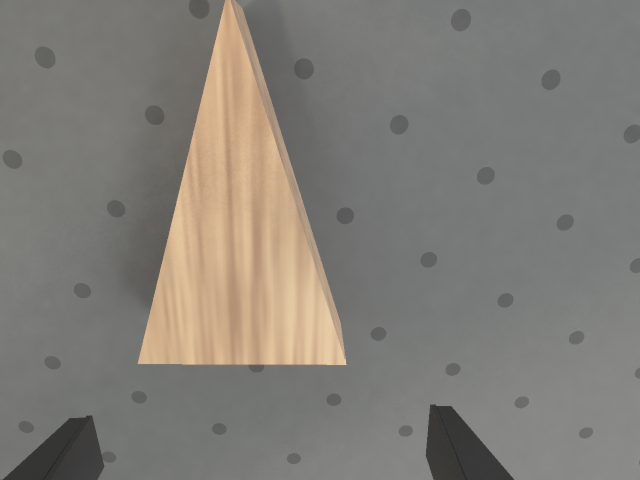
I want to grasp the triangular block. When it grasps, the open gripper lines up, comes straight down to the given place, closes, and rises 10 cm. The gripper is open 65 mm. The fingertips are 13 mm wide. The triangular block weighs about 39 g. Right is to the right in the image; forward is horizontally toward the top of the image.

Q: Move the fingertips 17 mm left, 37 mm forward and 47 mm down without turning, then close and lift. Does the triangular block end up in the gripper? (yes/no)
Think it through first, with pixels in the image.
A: Open fingertips: [89, 198] and [332, 193]
Their height above the table: 14 mm
Way in: clear.
The fingers overlap it by 9 mm from their tips.
Width at the pads: 32 mm
Once gripped, the pads press on it about 20° from head-on.
Weight: about 39 g
Center of mass: [244, 247], 16 mm horizontally from the middle of where it's gripped
The pads can hold that.
Answer: yes

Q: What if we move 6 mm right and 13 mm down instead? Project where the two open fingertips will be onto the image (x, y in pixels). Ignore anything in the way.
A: [151, 394] and [437, 385]

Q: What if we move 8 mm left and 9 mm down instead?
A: [80, 410] and [381, 400]
